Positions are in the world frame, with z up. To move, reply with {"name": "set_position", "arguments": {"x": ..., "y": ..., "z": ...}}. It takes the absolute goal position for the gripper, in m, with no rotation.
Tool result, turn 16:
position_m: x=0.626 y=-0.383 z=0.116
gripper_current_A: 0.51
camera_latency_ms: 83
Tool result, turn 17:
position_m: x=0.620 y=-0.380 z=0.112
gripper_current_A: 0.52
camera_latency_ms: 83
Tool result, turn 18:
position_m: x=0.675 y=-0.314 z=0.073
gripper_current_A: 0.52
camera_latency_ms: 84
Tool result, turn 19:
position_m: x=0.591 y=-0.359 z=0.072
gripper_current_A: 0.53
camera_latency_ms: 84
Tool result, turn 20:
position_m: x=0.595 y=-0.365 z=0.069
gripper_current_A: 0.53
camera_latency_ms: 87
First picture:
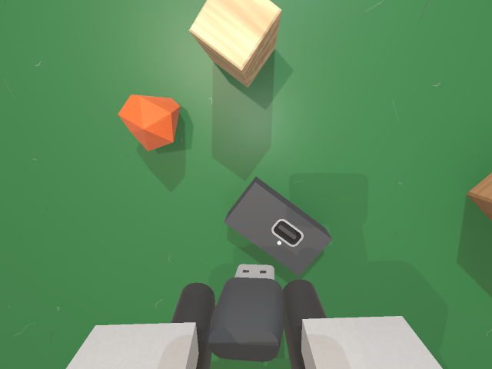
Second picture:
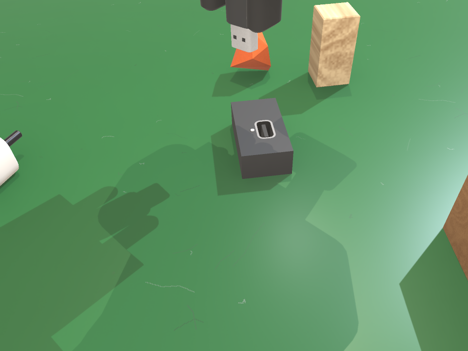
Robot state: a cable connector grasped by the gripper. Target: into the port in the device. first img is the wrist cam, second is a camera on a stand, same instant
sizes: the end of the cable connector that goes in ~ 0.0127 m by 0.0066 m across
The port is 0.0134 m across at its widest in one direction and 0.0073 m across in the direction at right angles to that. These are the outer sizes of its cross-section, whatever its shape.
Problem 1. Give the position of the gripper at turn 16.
x=0.626 y=-0.383 z=0.116

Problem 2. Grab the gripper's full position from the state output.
x=0.595 y=-0.365 z=0.069
